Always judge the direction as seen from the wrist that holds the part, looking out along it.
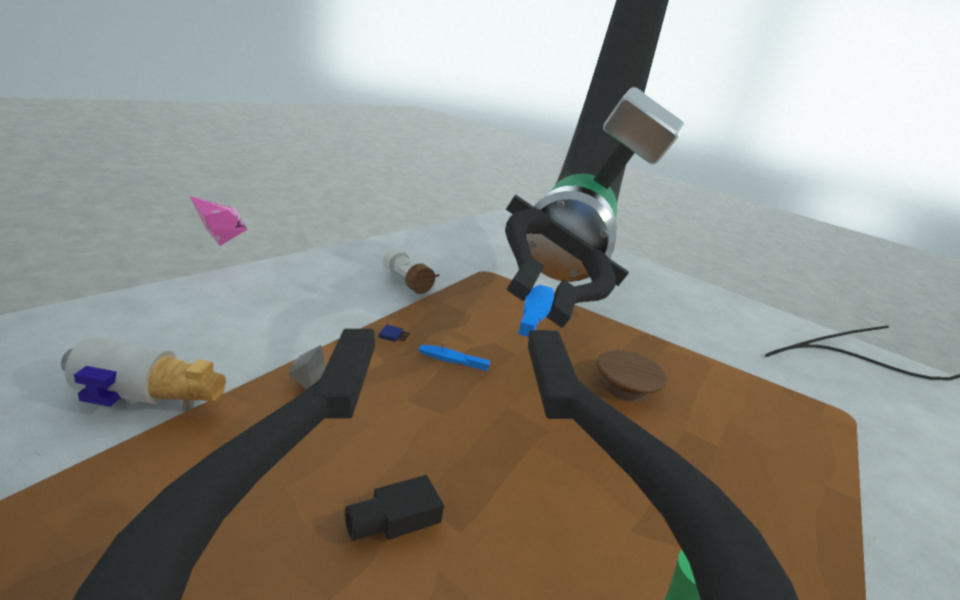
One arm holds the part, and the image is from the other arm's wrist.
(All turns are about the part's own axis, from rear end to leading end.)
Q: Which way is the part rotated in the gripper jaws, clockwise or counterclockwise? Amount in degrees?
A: Clockwise, 21.6°
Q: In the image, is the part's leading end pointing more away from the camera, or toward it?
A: Toward
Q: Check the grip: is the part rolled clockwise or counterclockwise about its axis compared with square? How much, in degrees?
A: Clockwise, 21.6°
